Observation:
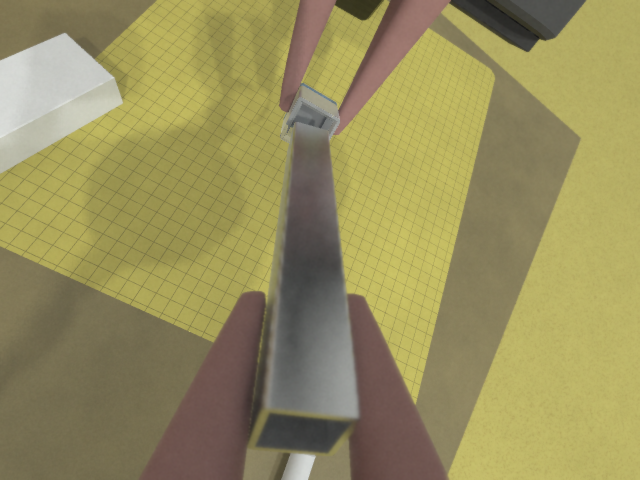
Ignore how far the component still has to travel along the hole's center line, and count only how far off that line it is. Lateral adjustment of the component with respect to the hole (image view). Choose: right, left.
Right

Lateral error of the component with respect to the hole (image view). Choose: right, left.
Left

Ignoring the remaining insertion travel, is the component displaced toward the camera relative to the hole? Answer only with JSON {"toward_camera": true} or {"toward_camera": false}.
{"toward_camera": false}

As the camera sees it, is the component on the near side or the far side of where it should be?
the far side

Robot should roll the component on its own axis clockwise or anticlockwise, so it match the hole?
clockwise

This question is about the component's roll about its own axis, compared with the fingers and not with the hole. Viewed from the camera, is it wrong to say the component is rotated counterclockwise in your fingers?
Yes

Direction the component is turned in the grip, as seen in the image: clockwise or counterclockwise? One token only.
clockwise

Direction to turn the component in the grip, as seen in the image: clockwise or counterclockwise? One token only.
counterclockwise
